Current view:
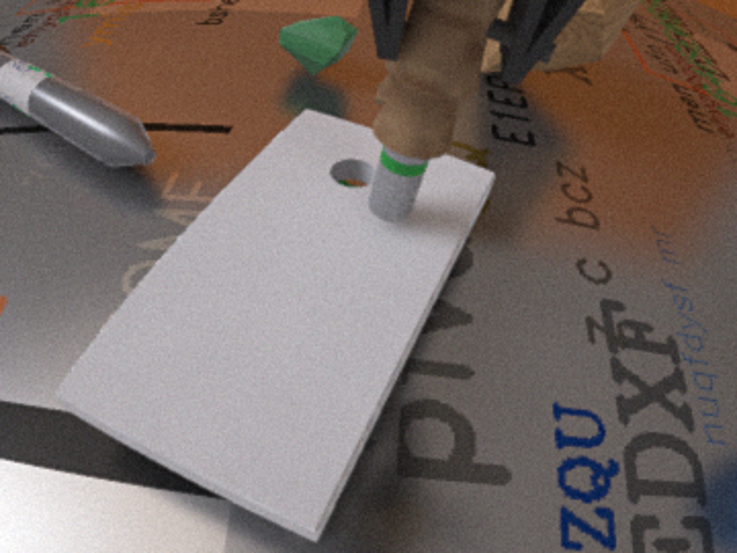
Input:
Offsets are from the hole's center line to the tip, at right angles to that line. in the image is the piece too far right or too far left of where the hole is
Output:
too far right

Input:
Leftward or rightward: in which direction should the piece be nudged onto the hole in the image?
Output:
Leftward

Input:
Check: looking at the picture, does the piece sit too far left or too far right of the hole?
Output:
Too far right

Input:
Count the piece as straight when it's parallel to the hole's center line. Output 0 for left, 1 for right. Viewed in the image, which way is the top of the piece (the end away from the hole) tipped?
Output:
1

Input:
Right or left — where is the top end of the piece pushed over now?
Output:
It is pushed over to the right.

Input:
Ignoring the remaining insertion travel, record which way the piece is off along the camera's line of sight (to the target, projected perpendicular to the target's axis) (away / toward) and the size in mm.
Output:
Toward, 11 mm

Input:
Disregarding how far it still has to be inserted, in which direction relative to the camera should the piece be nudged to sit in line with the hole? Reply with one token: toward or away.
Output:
away

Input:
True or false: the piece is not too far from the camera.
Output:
True
